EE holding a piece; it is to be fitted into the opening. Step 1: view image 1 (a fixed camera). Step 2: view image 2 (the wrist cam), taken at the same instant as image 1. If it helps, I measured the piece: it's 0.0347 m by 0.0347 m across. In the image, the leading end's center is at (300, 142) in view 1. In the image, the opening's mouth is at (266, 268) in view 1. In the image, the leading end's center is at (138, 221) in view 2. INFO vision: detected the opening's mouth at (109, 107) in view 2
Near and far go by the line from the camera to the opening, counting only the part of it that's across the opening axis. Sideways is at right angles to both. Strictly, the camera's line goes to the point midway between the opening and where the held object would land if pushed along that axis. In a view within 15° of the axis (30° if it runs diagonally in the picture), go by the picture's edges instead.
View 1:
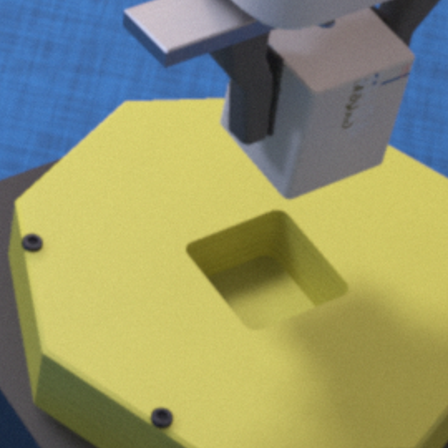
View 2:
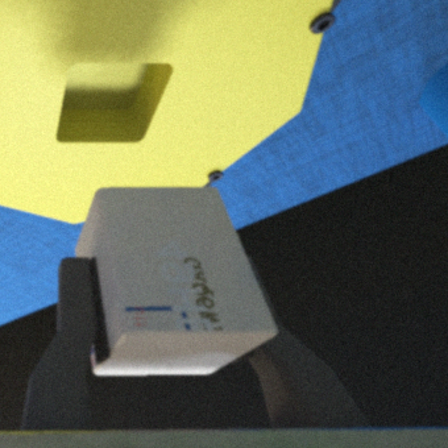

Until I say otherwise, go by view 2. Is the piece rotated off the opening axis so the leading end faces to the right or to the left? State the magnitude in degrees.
0°
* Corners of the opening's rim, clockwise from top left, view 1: (180, 246), (281, 206), (353, 291), (250, 333)
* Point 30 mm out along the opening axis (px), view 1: (284, 201)
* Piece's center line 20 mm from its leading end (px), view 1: (313, 93)
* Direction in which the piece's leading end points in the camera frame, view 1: [-0.07, 0.71, 0.70]
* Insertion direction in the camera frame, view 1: [-0.06, 0.71, 0.70]
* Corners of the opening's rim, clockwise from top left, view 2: (69, 62), (176, 63), (142, 143), (54, 143)
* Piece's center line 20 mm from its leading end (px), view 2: (153, 278)
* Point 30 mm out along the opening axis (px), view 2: (124, 163)
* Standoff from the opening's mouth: 54.8 mm
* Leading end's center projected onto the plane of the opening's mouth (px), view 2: (108, 107)
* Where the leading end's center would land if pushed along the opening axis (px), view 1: (267, 268)
